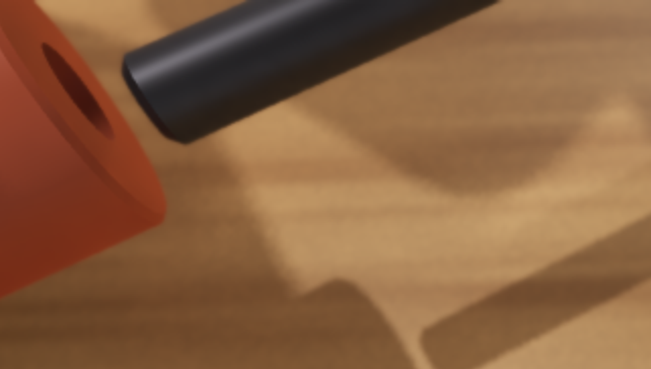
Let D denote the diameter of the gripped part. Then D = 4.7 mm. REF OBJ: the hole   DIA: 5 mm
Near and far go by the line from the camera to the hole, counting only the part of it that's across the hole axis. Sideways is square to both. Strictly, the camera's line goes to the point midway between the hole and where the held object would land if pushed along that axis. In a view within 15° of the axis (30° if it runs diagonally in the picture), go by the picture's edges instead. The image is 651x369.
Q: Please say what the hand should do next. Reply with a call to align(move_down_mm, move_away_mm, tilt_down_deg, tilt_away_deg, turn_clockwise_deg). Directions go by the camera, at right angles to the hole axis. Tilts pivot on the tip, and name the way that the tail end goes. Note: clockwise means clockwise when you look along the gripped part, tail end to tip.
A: align(-1.6, 1.7, 0, 0, 0)
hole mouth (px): (79,93)
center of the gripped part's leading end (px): (145,105)
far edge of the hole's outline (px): (88,89)
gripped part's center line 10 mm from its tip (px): (329,23)
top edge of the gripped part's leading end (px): (121,69)
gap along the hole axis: 0.003 m
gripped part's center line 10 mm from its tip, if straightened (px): (329,23)
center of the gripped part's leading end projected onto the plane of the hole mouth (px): (96,127)
